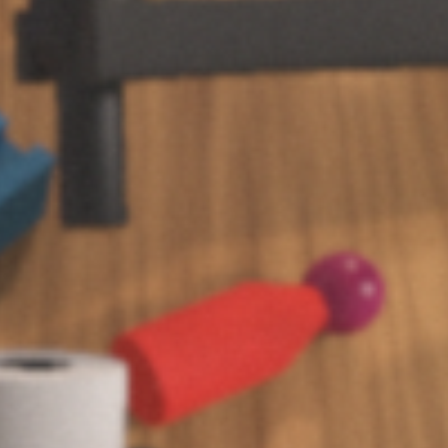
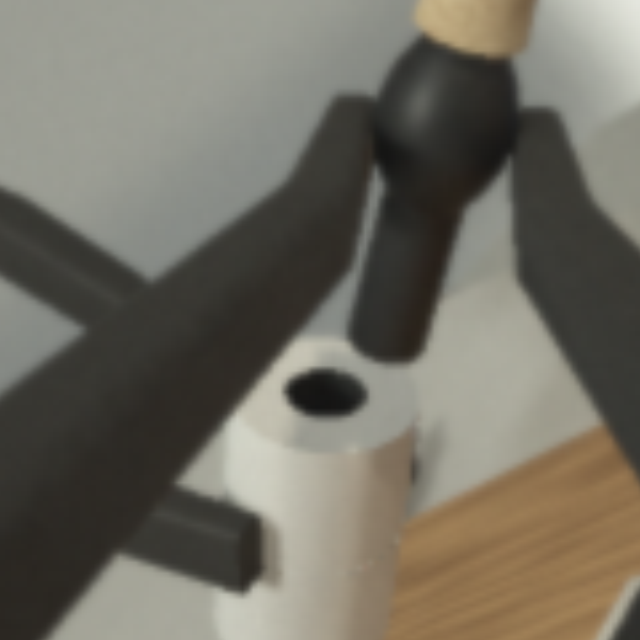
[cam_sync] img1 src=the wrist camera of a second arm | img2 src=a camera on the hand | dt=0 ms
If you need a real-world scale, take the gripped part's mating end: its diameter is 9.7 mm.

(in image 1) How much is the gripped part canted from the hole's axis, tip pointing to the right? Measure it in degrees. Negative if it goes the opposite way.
+3.5
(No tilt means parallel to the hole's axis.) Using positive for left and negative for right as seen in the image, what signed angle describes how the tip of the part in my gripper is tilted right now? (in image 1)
-3.5°
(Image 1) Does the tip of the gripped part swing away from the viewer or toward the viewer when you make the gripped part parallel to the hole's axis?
away
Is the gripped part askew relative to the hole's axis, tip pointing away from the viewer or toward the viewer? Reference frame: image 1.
toward
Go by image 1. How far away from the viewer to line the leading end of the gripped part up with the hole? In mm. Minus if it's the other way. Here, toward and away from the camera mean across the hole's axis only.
-12
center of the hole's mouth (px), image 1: (32, 364)
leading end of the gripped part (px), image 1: (94, 228)
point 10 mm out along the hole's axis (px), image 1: (33, 289)
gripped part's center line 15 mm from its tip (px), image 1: (90, 118)
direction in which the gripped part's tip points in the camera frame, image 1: [0.04, 0.99, 0.12]
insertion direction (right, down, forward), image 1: [-0.02, 0.97, 0.22]
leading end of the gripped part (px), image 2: (385, 341)
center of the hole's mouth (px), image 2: (325, 392)
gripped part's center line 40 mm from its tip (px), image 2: (469, 35)
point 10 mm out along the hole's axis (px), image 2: (332, 329)
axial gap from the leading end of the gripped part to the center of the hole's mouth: 18 mm
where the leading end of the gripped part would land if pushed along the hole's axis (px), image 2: (370, 460)
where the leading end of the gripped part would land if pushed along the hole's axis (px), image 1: (91, 353)
